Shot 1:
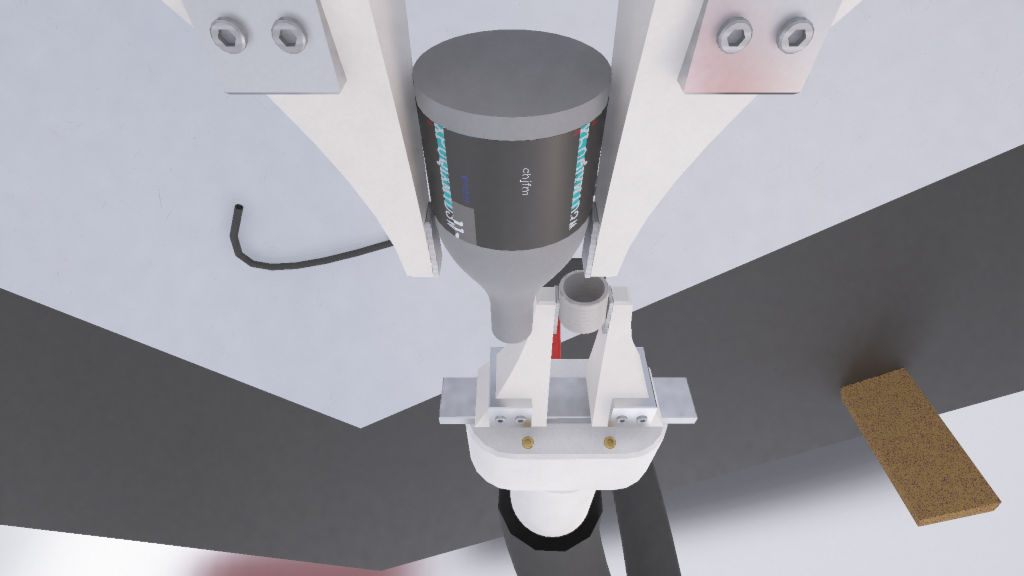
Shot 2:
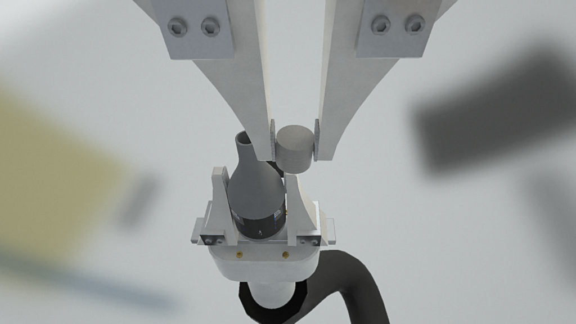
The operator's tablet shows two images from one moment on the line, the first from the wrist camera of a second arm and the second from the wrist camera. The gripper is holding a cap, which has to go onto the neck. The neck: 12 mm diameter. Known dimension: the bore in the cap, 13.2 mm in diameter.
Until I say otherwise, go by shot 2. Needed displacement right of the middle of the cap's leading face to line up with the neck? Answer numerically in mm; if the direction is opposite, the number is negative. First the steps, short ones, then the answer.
Leading end at [293, 161], neck at [247, 137]
Gap along the axis ≈ 0.9 mm
Pushed straight on, it lands at [293, 162]
Its miss has a component of 43.7 px right
Scale that way ≈ 2.12 px/mm
Offset = 43.7 / 2.12 = 20.6 mm
Answer: -20.6
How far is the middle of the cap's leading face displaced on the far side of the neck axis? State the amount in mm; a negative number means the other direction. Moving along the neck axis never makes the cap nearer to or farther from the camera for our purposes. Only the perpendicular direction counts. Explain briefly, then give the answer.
Leading end at [293, 161], neck at [247, 137]
Gap along the axis ≈ 0.9 mm
Pushed straight on, it lands at [293, 162]
Its miss has a component of 29.0 px toward the camera
Scale that way ≈ 1.47 px/mm
Offset = 29.0 / 1.47 = 19.7 mm
Answer: -19.7
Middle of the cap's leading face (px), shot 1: [583, 286]
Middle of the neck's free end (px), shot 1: [511, 327]
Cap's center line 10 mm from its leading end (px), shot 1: [582, 307]
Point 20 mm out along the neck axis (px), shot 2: [241, 103]
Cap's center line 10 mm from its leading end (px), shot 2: [294, 144]
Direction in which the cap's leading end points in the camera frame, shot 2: [-0.05, 0.69, 0.73]
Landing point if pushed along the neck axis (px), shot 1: [584, 285]
